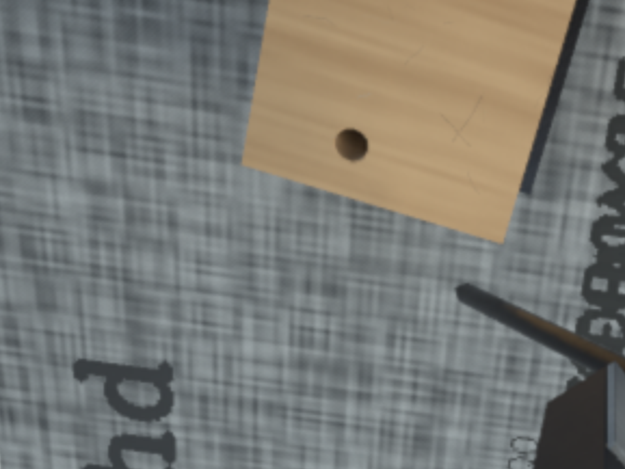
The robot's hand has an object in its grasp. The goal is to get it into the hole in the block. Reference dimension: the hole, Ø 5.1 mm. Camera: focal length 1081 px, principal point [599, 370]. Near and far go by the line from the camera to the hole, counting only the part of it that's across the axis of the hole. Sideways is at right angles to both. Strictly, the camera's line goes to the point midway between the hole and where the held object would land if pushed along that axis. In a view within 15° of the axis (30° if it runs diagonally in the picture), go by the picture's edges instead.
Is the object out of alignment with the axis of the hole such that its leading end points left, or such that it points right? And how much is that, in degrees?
left, 17°
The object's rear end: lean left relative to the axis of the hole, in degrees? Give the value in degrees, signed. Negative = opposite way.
-17
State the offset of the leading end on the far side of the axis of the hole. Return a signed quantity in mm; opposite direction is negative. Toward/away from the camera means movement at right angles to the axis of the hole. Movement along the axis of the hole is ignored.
+12
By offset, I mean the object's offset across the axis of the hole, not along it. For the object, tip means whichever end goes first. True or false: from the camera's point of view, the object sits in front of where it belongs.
False
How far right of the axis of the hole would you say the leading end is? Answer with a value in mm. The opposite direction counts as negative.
+24
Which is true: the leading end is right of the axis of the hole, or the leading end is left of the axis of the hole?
right
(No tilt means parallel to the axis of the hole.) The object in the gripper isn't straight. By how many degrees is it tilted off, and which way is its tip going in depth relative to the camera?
25°, tip away from the camera
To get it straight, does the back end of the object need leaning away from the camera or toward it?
Away from the camera
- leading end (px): [456, 288]
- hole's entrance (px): [351, 145]
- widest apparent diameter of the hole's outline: 34 px
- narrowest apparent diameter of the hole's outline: 31 px
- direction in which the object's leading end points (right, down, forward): [-0.44, -0.23, 0.87]
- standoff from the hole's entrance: 4 mm
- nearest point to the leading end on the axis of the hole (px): [346, 151]
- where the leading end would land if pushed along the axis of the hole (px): [458, 279]
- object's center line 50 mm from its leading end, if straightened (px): [402, 455]
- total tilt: 30°
